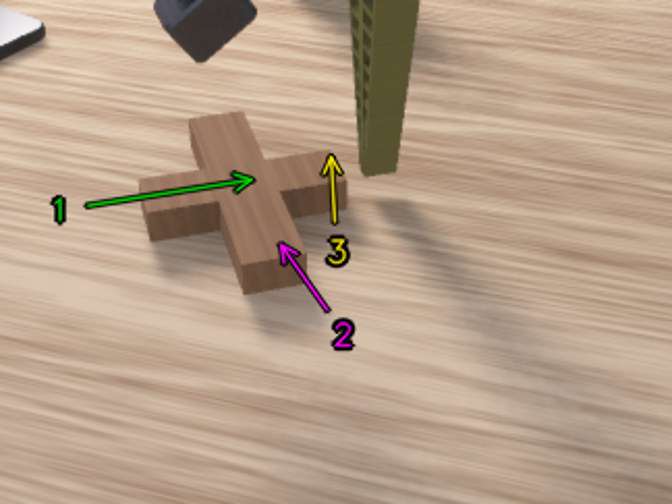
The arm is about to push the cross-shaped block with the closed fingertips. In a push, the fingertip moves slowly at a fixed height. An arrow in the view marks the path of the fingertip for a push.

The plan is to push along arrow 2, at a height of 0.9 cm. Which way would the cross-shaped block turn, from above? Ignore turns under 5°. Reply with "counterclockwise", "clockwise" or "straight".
straight
